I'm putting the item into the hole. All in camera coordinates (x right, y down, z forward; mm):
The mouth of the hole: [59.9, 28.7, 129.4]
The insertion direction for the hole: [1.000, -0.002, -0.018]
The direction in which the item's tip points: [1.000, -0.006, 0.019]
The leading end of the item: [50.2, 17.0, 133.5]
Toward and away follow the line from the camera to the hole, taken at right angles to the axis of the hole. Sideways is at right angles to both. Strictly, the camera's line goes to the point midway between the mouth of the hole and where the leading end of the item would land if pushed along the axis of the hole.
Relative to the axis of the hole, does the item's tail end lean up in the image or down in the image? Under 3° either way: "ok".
ok

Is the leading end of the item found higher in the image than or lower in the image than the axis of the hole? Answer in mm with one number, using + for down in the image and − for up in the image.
-12.2

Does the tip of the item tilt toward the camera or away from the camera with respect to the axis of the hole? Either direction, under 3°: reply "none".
none

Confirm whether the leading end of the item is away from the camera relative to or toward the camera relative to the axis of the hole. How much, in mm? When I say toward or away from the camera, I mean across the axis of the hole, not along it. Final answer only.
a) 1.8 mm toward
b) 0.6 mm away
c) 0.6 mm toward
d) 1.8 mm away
d
